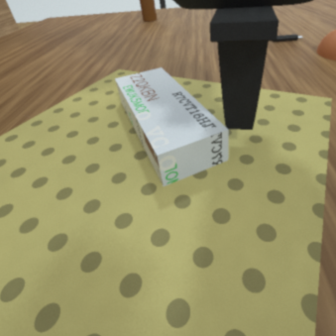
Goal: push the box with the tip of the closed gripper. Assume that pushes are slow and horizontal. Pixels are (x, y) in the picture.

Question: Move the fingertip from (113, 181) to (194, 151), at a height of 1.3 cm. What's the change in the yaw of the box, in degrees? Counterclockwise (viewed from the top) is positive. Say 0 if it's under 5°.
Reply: 25
